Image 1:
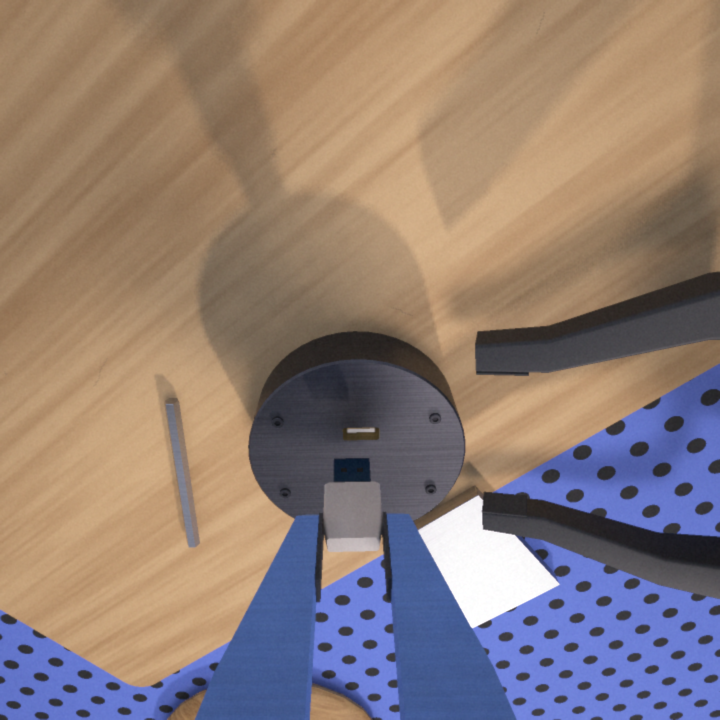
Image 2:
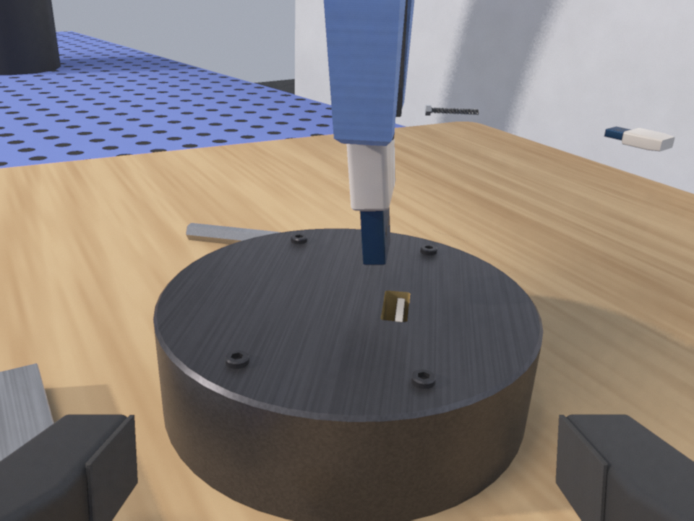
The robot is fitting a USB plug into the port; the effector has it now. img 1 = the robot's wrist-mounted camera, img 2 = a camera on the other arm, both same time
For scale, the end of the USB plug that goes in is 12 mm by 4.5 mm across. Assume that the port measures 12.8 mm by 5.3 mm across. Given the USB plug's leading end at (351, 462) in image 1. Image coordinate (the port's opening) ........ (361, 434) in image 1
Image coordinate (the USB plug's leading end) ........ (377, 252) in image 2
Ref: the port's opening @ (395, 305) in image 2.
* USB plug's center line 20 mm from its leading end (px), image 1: (352, 509)
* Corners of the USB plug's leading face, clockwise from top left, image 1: (333, 457), (369, 457), (369, 466), (334, 467)
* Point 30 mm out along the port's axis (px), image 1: (363, 493)
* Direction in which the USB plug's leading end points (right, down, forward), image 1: [-0.03, -0.55, 0.83]
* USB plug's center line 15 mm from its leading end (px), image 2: (373, 181)
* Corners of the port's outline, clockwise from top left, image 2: (385, 290), (410, 292), (407, 322), (380, 319)
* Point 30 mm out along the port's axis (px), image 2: (407, 161)
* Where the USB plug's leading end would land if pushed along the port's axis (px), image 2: (374, 295)
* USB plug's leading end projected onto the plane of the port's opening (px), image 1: (351, 444)
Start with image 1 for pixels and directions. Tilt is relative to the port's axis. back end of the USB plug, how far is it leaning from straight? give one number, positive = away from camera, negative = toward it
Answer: +6°
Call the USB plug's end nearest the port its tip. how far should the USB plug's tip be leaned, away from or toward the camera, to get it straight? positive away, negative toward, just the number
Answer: +6°
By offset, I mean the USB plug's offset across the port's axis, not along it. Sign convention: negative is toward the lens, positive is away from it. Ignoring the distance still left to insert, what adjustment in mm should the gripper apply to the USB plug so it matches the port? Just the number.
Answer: -4.6
